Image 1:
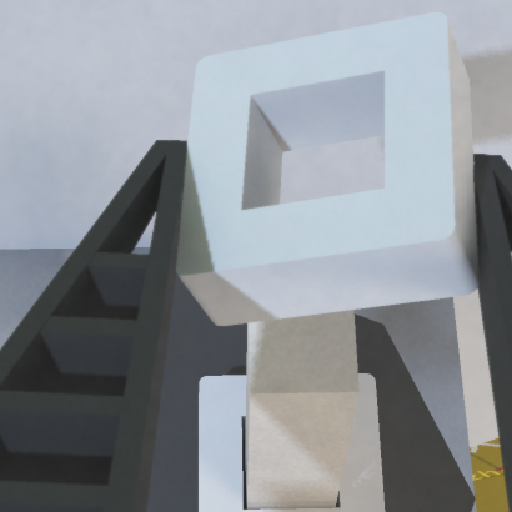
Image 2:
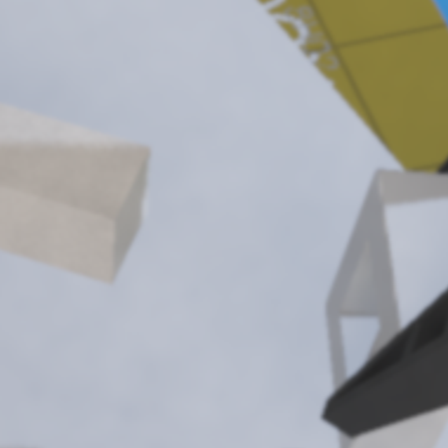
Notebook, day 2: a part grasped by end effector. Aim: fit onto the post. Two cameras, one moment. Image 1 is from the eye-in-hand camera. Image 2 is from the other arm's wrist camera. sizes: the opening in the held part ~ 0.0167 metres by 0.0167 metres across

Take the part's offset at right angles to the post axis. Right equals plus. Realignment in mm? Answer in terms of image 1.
-3.2 mm
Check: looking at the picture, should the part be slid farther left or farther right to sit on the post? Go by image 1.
Farther left
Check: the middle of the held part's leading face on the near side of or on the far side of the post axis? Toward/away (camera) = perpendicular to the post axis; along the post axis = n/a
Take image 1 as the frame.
Far side
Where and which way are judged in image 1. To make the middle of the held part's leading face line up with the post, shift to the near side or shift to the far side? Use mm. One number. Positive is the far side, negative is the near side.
-3.4
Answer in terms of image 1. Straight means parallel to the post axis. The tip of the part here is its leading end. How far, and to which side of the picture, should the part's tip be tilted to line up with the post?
21° to the left
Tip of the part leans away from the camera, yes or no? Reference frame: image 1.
No
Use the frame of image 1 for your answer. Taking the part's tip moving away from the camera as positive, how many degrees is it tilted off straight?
-3°
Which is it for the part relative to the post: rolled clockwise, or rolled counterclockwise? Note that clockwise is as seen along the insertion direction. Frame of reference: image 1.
Clockwise
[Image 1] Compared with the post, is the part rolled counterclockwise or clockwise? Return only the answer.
Clockwise
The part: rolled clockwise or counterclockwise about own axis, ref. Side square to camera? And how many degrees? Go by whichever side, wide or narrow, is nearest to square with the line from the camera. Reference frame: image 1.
24° clockwise
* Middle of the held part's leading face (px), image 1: [344, 196]
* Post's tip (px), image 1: [302, 341]
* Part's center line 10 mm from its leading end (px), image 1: [319, 149]
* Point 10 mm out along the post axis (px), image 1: [305, 312]
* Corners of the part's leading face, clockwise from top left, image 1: [230, 114], [469, 72], [480, 294], [211, 329]
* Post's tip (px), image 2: [131, 216]
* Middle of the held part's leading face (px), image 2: [358, 318]
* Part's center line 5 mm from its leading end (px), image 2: [392, 321]
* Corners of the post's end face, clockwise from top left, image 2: [151, 147], [146, 213], [112, 285], [114, 220]
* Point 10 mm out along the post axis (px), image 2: [193, 235]
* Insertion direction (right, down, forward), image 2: [-0.93, -0.31, 0.21]
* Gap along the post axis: 37.1 mm
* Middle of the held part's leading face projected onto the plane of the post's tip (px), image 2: [122, 246]
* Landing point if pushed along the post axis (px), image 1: [327, 323]
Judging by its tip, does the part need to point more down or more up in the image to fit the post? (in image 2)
up
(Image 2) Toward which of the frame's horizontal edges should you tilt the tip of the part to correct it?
Toward the top edge
